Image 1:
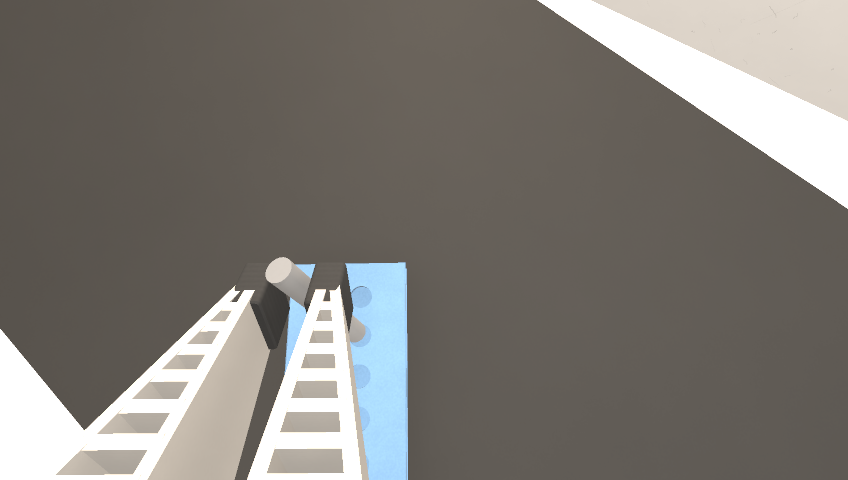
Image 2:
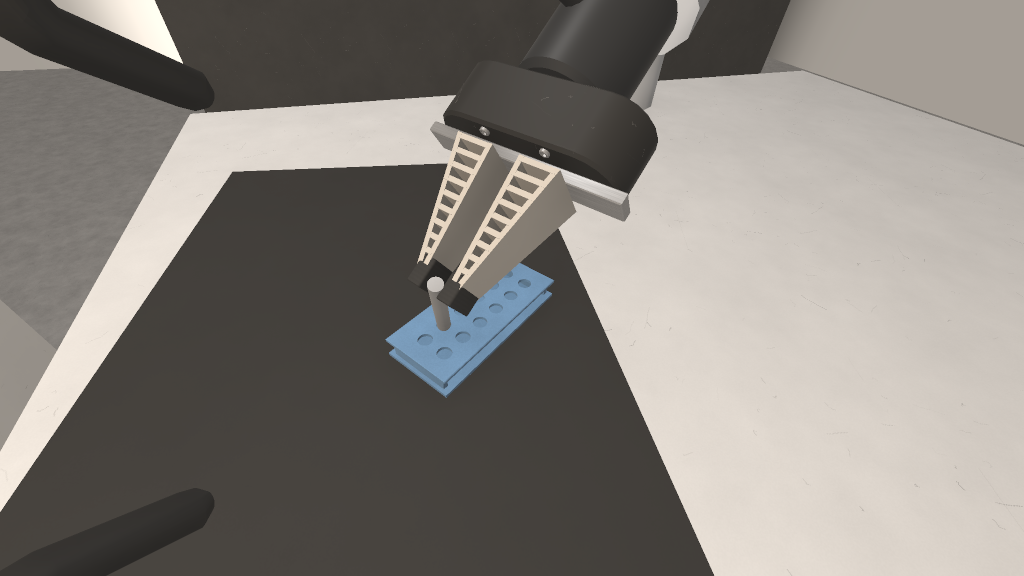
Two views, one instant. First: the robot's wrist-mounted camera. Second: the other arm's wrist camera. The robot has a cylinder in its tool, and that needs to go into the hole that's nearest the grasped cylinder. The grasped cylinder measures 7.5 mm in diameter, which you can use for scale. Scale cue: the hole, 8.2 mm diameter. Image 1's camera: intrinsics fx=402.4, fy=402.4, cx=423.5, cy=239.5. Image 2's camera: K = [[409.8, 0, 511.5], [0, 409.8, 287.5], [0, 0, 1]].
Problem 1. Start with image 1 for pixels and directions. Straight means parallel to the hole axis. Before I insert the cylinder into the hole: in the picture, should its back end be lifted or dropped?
Dropped
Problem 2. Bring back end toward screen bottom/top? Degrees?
Toward screen bottom, 15.6°
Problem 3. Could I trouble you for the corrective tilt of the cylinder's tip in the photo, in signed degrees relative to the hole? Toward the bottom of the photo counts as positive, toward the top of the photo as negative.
-15.6°
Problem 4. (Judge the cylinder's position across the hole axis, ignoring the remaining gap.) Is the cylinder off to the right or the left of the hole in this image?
The left
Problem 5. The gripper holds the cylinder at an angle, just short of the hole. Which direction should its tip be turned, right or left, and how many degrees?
Left, 15.0 degrees
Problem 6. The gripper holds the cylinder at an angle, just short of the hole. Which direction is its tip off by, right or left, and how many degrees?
Right, 15.0 degrees
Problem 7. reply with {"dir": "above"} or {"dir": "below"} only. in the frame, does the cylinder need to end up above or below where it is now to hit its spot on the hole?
{"dir": "below"}
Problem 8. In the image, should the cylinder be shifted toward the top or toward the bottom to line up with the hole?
Toward the bottom
